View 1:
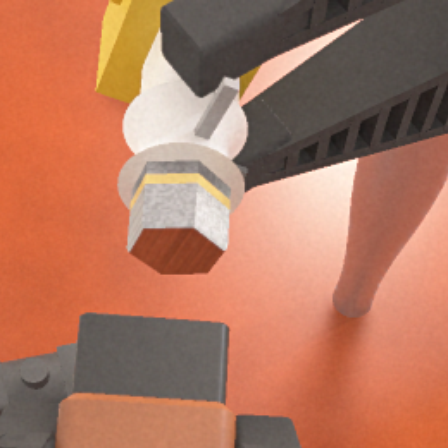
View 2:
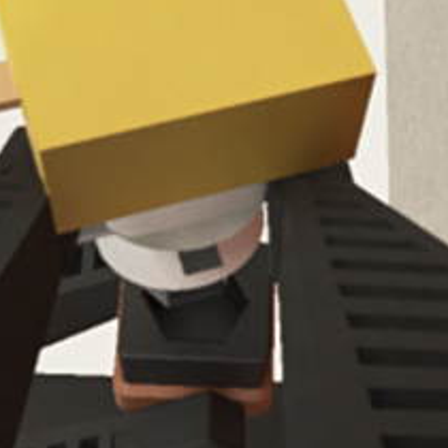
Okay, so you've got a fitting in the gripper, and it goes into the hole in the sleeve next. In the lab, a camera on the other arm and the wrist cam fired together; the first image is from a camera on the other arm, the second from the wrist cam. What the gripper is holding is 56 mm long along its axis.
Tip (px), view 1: [176, 252]
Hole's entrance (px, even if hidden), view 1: [157, 352]
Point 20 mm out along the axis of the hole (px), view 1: [165, 240]
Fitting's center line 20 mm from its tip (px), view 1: [184, 145]
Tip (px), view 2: [181, 260]
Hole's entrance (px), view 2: [197, 296]
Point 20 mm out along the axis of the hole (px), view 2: [198, 238]
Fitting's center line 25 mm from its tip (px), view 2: [180, 171]
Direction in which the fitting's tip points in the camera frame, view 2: [-0.11, 0.44, 0.89]
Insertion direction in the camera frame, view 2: [-0.11, 0.44, 0.89]
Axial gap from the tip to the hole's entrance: 16.6 mm
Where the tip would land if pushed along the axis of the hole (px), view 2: [181, 307]
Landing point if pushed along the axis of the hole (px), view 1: [170, 346]
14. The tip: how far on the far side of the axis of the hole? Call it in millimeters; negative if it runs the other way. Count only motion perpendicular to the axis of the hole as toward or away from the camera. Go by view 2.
-1.9
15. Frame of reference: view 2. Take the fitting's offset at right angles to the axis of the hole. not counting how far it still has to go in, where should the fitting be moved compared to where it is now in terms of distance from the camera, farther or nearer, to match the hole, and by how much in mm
farther, 1.9 mm
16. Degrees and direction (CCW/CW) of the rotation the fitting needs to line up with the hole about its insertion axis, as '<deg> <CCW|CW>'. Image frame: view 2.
19.9 CW
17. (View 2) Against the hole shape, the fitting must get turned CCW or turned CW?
CW
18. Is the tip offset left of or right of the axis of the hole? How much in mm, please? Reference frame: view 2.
2.5 mm left
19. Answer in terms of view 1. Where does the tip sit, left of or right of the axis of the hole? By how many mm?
1.9 mm right
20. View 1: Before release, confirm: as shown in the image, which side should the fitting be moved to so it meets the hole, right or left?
Left
